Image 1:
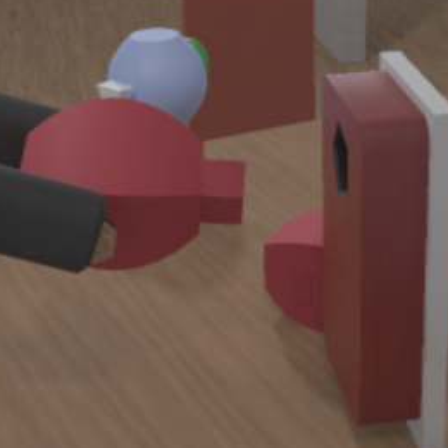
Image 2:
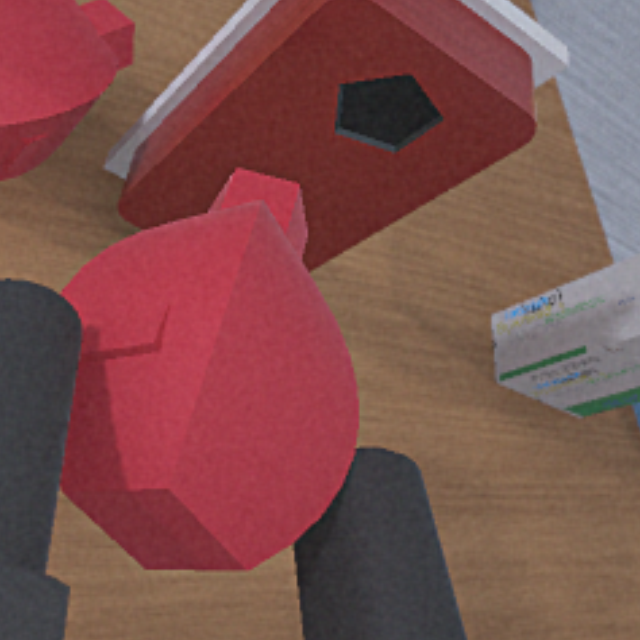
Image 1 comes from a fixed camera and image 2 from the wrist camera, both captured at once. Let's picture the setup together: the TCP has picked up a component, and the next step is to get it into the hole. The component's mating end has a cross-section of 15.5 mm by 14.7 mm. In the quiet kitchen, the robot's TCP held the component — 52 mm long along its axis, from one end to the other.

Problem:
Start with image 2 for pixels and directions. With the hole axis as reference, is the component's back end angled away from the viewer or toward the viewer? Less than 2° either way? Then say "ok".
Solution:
Toward
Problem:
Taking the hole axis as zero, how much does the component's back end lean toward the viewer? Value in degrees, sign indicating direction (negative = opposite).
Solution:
9
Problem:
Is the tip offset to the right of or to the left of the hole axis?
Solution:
Left
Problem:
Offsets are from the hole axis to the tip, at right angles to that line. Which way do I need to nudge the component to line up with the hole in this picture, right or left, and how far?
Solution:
Right, 16.7 mm
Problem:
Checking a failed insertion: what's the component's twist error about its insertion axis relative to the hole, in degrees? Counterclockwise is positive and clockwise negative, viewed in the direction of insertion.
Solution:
-25°
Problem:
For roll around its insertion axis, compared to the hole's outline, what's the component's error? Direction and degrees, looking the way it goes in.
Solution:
Clockwise 25°
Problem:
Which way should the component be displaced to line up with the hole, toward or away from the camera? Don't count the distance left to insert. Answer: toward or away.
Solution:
toward
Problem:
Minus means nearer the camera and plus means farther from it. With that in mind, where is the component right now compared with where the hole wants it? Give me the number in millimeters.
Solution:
+1.7 mm
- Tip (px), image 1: (243, 191)
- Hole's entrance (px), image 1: (340, 161)
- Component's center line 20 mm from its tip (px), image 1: (159, 186)
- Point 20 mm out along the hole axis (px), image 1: (252, 168)
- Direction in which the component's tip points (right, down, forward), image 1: [1.00, 0.06, -0.03]
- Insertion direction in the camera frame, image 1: [0.99, -0.09, 0.06]
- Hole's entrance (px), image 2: (384, 113)
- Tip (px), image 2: (262, 206)
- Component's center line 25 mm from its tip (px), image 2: (220, 334)
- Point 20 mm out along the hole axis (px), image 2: (375, 211)
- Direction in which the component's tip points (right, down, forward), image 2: [0.26, -0.68, 0.68]
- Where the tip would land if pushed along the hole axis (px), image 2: (280, 108)
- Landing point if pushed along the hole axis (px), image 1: (329, 184)
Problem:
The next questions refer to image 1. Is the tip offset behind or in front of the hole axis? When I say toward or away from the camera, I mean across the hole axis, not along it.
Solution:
Behind
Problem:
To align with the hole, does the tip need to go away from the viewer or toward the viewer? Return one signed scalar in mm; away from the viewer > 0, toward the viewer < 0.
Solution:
-16.0
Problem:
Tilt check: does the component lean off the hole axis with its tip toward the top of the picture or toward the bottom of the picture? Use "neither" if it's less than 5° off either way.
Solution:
Down
